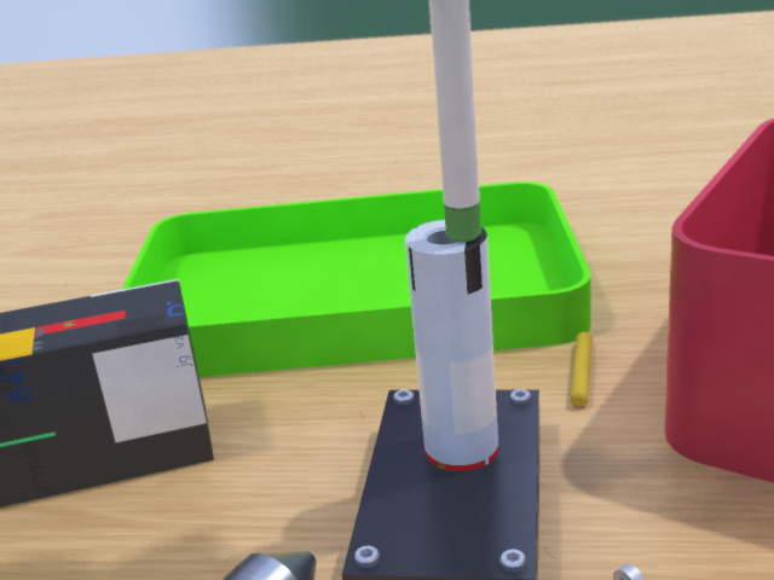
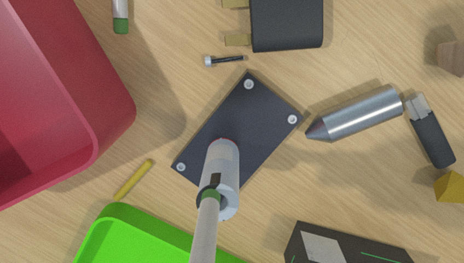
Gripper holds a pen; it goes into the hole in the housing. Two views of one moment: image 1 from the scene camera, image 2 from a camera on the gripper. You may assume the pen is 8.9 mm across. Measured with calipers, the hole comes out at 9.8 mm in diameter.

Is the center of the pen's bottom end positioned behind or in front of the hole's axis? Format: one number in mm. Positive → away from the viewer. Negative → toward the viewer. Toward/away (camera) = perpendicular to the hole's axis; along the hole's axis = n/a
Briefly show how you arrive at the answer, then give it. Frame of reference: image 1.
Image 1: leading end at (463, 236), hole at (445, 235)
Image 2: leading end at (211, 196), hole at (217, 203)
Let g be the gap along the axis, d the offset away from image 1's camera, and s the offset to the right in image 1
s ≈ 4.5 mm
In image 1 it looks -0.5 mm out along the axis: 0.91 g + 0.4 d = -0.5
In image 2 it looks -3.0 mm out along the axis: 0.5 g + 0.78 d - 0.38 s = -3.0
Solving: g = 0.2 mm, d = -1.8 mm
So: -1.8
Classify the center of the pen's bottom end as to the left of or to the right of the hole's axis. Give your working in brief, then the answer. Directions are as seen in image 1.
Leading end at (463, 236), hole at (445, 235)
Gap along the axis ≈ 0.2 mm
Pushed straight in, it lands at (463, 236)
Its miss has a component of 17.9 px to the right
Scale that way ≈ 3.94 px/mm
Offset = 17.9 / 3.94 = 4.5 mm
So: right
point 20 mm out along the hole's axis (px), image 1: (440, 161)
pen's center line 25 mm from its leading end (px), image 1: (457, 142)
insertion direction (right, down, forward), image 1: [0.09, 0.89, 0.45]
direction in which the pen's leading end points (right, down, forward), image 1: [0.09, 0.88, 0.47]
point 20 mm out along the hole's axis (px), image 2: (214, 226)
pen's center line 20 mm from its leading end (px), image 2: (208, 218)
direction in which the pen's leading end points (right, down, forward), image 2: [0.01, -0.29, 0.96]
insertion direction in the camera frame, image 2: [0.02, -0.31, 0.95]
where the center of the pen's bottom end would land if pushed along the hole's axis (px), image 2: (211, 195)
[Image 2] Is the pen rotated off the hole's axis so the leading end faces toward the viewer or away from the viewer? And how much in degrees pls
1 degree away
